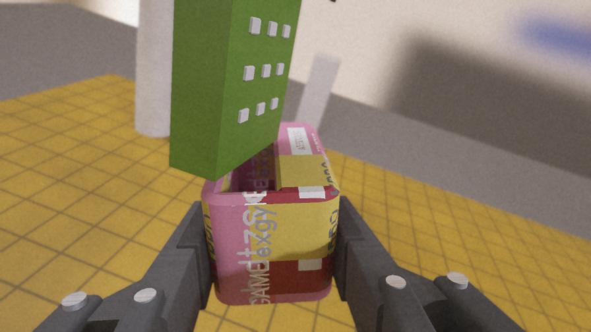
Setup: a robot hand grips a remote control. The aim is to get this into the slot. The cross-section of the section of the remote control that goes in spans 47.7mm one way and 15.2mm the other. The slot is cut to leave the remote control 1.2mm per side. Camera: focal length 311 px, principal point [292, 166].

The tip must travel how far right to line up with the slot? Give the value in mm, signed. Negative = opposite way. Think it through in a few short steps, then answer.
Tip at [232, 150], slot at [251, 155]
Gap along the axis ≈ 4.9 mm
Pushed straight in, it lands at [233, 163]
Its miss has a component of 18.4 px left
Scale that way ≈ 2.77 px/mm
Offset = 18.4 / 2.77 = 6.6 mm
Answer: 6.6

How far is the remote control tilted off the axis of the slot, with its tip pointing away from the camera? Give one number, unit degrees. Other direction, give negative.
-1

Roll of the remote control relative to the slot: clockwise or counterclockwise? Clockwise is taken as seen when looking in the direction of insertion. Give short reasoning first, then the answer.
Across its tip, its midline runs from [213, 144] to [252, 156]
Matched to the slot, that would run from [210, 147] to [254, 153]
So it's rolled about 23° clockwise
Answer: clockwise

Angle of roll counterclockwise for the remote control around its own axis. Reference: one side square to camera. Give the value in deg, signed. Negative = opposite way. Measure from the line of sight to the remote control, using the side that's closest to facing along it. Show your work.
Across its tip, its midline runs from [213, 144] to [252, 156]
Square to the camera, that would run from [210, 148] to [254, 153]
So it's rolled about 26° clockwise
Answer: -26

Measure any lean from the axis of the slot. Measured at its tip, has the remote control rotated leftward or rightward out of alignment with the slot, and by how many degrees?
Leftward, 11°

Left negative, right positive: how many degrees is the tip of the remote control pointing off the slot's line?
-11°

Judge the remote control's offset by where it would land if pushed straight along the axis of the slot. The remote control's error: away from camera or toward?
Toward the camera.

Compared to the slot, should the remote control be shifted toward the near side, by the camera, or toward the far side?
Toward the far side, 5.6 mm.

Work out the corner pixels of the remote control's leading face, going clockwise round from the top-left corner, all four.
[168, 166], [244, 129], [277, 139], [214, 182]

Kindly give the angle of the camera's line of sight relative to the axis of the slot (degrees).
66°

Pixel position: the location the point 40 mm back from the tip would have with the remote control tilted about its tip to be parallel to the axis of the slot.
[221, 25]
